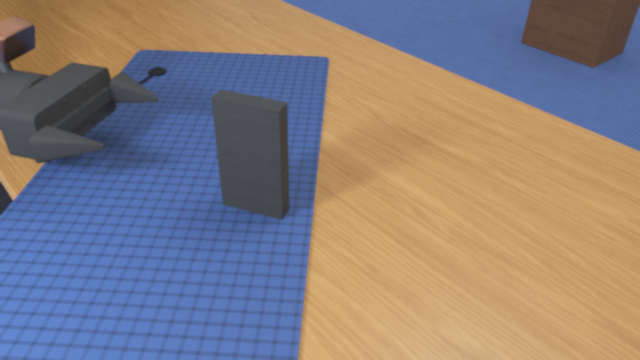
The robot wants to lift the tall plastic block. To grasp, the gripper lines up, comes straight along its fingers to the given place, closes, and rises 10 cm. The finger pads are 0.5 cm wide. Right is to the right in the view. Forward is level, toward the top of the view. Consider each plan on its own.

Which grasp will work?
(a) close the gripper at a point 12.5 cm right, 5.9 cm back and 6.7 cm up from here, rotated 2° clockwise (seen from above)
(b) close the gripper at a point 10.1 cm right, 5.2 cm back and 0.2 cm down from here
(b)

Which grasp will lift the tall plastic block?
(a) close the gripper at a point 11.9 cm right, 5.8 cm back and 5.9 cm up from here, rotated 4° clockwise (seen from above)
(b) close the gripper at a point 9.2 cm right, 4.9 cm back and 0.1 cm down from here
(a)

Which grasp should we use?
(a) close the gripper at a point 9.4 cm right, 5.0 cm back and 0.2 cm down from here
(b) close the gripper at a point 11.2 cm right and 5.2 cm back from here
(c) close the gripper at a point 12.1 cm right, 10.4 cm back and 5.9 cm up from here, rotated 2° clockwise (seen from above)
(b)

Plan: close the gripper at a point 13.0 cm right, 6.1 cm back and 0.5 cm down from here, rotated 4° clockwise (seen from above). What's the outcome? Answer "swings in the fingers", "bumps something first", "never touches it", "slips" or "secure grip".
secure grip

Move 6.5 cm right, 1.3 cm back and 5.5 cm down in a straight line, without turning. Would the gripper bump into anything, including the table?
Yes

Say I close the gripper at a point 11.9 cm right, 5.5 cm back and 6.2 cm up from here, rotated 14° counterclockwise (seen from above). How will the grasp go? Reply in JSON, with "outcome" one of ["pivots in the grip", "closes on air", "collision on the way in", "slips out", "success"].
{"outcome": "slips out"}
